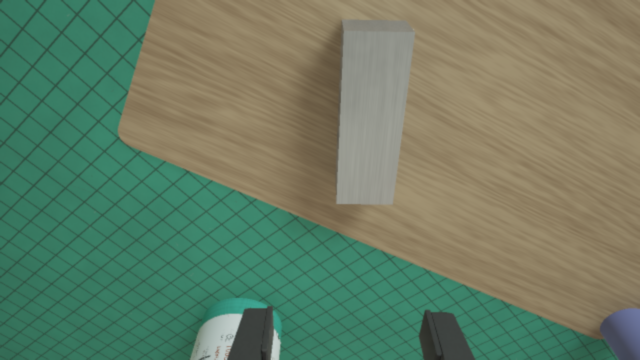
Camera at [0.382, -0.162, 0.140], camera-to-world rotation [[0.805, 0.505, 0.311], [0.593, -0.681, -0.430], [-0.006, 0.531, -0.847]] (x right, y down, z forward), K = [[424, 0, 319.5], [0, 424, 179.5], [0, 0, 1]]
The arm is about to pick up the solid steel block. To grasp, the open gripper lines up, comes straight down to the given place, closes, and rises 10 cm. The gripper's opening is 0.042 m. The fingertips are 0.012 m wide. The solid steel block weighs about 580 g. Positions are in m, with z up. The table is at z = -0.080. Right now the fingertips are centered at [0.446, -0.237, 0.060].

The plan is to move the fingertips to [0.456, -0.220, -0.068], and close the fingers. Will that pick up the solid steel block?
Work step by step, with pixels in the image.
Open fingertips: [329, 114] and [409, 116]
Their height above the table: 0.012 m
Way in: clear.
The fingers overlap it by 0.012 m from their tips.
Width at the pads: 0.031 m
Once gripped, the pads press on it head-on.
Weight: about 580 g
Center of mass: [368, 118], 0.002 m horizontally from the middle of where it's gripped
The pads can hold that.
Answer: Yes
